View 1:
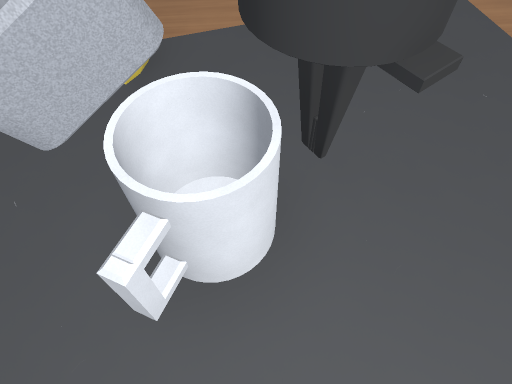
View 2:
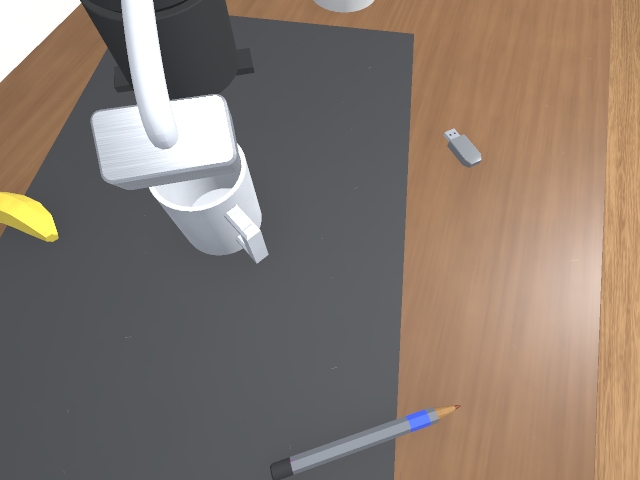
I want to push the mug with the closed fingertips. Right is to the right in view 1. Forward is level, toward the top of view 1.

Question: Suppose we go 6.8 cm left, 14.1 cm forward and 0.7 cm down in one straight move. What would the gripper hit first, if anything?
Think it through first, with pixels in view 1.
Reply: Path of the gripper's tip: [313, 149] to [214, 24]
Height above the table: 2.2 cm to 1.5 cm
Nothing is in the way.
Answer: Nothing
